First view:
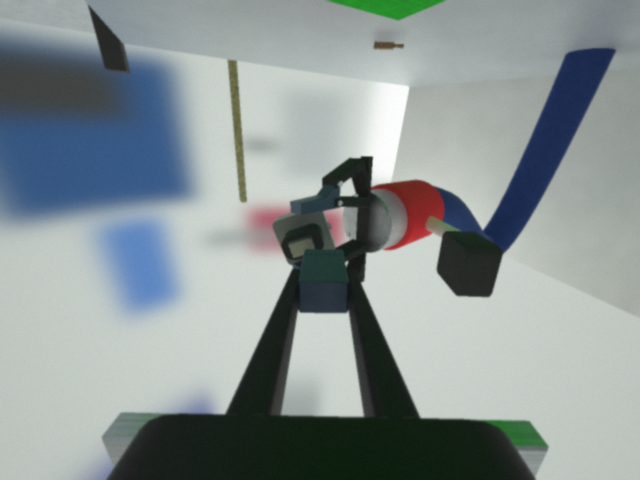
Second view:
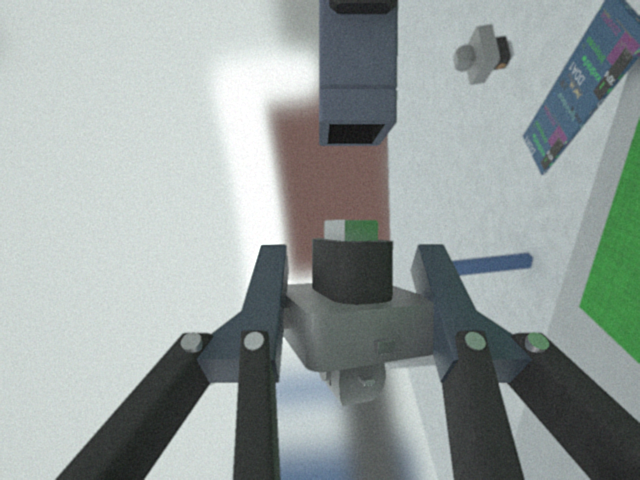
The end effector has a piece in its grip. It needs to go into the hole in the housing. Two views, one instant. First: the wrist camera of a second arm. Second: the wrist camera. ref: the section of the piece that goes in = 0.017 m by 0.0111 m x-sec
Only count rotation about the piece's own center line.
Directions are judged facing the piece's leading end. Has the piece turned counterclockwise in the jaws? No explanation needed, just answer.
Yes
